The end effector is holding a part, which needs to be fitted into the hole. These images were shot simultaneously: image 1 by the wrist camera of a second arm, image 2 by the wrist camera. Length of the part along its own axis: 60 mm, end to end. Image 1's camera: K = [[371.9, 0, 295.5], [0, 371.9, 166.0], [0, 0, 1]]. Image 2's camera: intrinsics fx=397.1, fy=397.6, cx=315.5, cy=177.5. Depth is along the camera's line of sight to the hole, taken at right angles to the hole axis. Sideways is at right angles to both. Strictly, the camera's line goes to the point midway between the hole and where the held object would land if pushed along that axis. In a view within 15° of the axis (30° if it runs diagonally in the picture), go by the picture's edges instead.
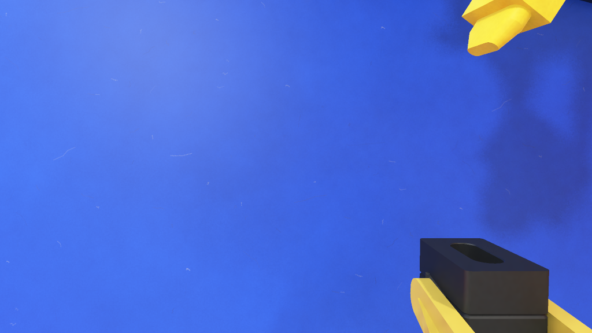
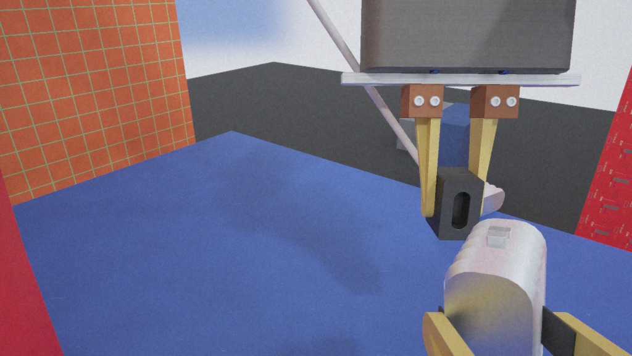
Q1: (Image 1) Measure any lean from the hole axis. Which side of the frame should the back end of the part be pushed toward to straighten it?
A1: Left
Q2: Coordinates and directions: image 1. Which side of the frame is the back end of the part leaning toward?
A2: Right
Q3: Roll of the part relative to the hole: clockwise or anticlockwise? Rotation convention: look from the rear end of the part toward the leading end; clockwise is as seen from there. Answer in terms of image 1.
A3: Anticlockwise
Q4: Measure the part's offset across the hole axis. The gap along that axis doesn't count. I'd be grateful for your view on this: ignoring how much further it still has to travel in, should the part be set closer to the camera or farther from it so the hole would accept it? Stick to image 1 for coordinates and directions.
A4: farther
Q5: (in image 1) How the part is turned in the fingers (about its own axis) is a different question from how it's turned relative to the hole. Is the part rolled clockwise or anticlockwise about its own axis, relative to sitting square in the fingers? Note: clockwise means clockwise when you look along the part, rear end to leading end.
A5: Anticlockwise
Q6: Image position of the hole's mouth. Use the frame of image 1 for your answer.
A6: (474, 252)
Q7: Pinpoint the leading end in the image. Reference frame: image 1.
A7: (482, 49)
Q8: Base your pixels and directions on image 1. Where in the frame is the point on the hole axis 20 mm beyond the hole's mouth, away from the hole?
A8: (476, 180)
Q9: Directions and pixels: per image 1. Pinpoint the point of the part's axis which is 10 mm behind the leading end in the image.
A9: (503, 17)
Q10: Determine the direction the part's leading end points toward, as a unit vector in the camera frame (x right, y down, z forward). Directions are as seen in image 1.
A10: [-0.54, 0.84, 0.04]
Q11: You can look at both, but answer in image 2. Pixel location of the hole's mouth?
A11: (460, 211)
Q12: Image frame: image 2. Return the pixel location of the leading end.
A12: (515, 258)
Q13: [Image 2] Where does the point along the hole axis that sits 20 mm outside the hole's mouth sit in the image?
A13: (476, 227)
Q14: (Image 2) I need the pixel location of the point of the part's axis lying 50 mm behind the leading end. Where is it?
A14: (492, 332)
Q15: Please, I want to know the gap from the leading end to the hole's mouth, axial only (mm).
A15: 55.2 mm
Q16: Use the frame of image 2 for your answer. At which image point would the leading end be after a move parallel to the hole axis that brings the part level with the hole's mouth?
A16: (463, 205)
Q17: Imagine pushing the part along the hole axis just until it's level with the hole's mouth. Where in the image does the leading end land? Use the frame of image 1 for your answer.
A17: (478, 255)
